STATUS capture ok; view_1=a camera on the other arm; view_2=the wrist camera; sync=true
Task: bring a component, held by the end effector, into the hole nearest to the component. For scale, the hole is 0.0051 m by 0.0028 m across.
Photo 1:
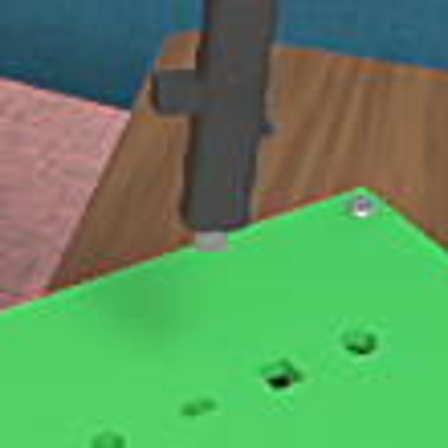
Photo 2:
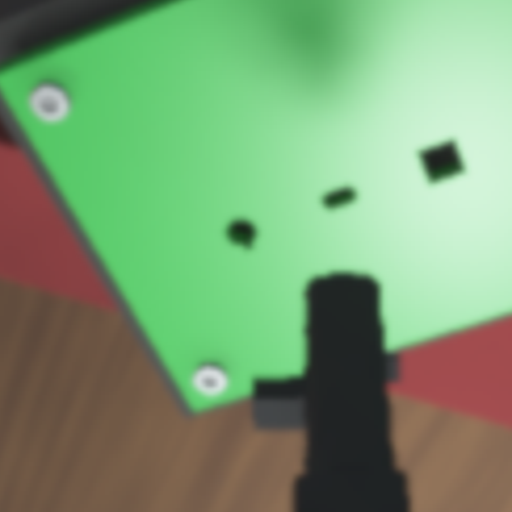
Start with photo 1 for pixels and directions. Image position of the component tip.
[209, 248]
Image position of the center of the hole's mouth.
[197, 407]
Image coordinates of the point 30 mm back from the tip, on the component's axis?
[234, 49]
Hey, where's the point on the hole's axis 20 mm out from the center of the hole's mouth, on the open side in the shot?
[207, 294]
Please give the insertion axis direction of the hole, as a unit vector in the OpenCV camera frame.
[-0.06, 0.85, 0.53]
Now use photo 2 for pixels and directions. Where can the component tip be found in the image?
[341, 276]
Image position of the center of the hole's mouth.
[339, 197]
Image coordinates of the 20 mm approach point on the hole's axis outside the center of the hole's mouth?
[337, 277]
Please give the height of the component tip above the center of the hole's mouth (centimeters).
2.50 cm
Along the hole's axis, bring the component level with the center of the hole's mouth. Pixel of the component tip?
[344, 175]
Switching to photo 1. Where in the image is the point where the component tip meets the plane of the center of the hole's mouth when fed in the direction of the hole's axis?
[196, 391]
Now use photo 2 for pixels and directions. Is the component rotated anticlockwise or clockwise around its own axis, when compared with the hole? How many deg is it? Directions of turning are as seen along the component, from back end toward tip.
Can't tell exactly from this view: probably between 32° clockwise and 1° anticlockwise. I'd look again from closer, or from another side.
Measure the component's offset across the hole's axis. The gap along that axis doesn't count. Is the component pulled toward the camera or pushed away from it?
pulled
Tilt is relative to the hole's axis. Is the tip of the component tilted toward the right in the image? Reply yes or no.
no
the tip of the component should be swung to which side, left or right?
right
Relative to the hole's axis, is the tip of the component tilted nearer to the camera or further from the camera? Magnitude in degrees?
Further, 1°
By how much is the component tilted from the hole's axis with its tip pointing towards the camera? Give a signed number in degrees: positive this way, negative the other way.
-1
